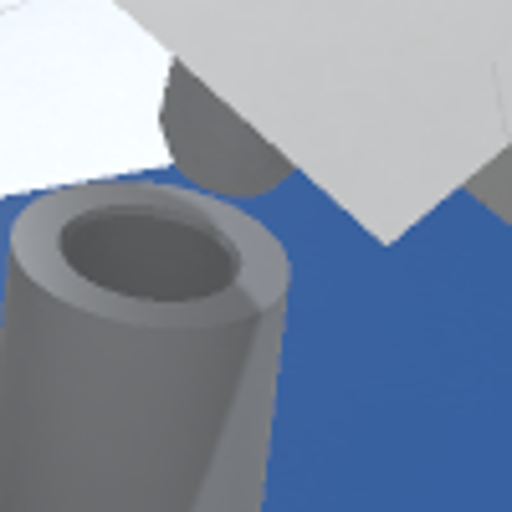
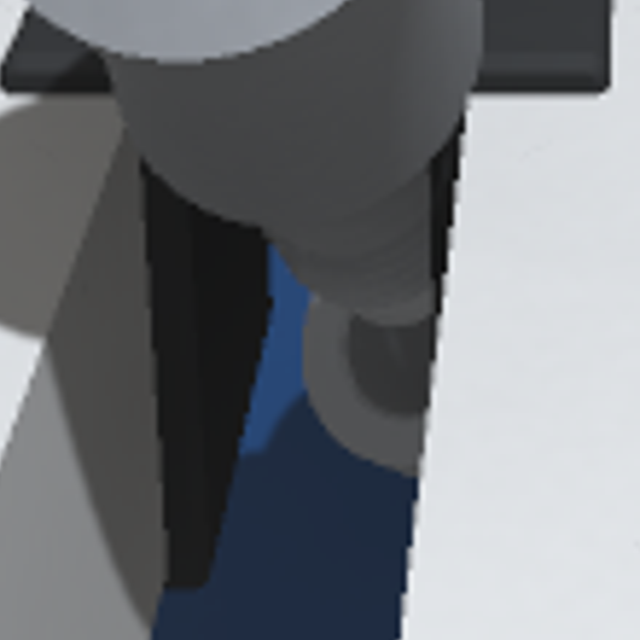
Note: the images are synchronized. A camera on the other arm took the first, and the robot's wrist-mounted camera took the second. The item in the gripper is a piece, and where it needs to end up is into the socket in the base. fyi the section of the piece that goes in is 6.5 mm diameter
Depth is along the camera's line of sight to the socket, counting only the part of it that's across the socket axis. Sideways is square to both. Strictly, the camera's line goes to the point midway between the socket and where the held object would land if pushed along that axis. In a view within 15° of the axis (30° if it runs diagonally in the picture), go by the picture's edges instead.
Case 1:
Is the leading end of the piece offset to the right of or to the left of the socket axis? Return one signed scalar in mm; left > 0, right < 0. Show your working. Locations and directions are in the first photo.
Tip at (226, 155), socket at (150, 251)
Gap along the axis ≈ 4.6 mm
Pushed straight in, it lands at (214, 254)
Its miss has a component of 64.2 px right
Scale that way ≈ 23.21 px/mm
Offset = 64.2 / 23.21 = 2.8 mm
So: -2.8
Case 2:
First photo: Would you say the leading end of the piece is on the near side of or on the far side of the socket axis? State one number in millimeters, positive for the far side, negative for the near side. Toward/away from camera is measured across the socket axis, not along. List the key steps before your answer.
The first photo: tip at (226, 155), socket at (150, 251)
The second photo: tip at (399, 263), socket at (411, 337)
Let g be the gap along the axis, d the offset away from the first photo's camera, and s the offset to the right in the first photo
s ≈ 2.8 mm
In the first photo it looks 4.3 mm out along the axis: 0.88 g + 0.48 d = 4.3
In the second photo it looks 2.2 mm out along the axis: 0.35 g + 0.94 d - 0.01 s = 2.2
Solving: g = 4.5 mm, d = 0.7 mm
So: 0.7
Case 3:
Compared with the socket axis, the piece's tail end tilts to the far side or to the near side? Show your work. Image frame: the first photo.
If it were straight, the piece would be seen about 63° from end-on
It's seen about 52° from end-on
Its tail end leans 63 - 52 = 11° to the near side, so its tip points to the far side
So: near side
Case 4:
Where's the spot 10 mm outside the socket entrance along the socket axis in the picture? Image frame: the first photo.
(174, 36)
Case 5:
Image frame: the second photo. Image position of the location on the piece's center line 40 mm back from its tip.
(300, 38)
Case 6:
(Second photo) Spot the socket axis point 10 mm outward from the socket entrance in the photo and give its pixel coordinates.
(347, 302)
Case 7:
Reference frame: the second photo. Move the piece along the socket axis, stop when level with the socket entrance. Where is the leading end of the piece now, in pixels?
(427, 280)
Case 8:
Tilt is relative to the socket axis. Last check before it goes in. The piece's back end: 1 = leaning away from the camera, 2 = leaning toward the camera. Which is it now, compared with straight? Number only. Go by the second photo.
2
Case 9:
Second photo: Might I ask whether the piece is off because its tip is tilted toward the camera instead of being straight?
No
